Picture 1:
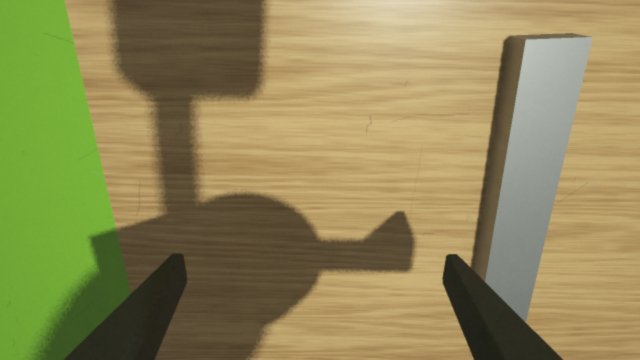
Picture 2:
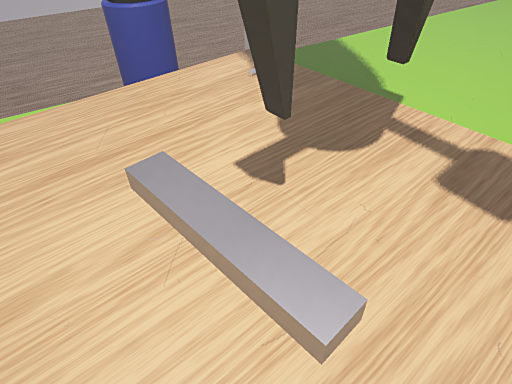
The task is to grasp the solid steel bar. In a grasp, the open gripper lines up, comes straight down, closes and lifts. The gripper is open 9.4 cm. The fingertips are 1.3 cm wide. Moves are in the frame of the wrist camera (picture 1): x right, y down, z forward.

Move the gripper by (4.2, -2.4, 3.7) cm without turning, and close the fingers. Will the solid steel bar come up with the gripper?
No

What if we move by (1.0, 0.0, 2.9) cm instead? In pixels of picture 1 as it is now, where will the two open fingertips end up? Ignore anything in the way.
(230, 252) and (446, 253)
